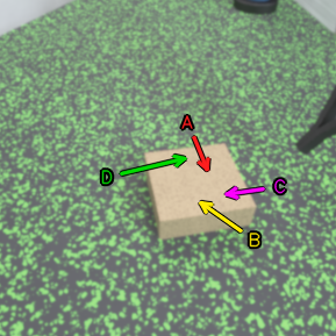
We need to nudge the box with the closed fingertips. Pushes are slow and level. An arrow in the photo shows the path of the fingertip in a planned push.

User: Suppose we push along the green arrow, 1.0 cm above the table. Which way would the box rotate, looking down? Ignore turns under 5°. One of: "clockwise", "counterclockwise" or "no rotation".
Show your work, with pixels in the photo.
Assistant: The push goes from (121, 173) to (184, 158).
In the photo, it goes mostly right.
The center of mass is at (195, 187).
The push's line passes above the center of mass.
Pushing right, above the center of mass, turns it clockwise.
Answer: clockwise
